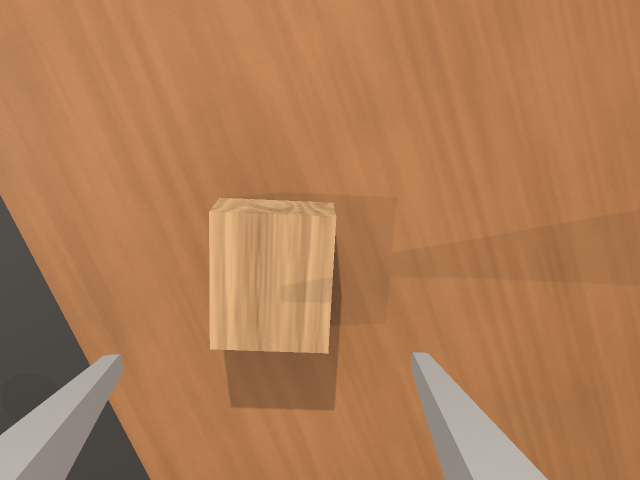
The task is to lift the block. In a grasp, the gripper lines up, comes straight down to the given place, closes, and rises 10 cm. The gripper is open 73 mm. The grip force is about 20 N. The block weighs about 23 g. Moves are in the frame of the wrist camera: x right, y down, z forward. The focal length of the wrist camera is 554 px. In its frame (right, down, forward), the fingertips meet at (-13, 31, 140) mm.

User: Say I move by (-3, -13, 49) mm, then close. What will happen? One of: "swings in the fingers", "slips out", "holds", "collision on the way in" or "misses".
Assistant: holds

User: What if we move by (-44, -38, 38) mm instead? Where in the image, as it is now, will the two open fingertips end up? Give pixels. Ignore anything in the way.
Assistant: (28, 216) and (256, 216)

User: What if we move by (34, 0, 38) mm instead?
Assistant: (270, 335) and (497, 334)

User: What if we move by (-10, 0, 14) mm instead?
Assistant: (102, 351) and (366, 349)

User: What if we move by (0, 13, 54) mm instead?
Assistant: (177, 363) and (385, 362)

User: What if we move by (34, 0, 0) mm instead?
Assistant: (259, 362) and (546, 359)

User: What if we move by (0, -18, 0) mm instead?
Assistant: (122, 289) and (411, 287)
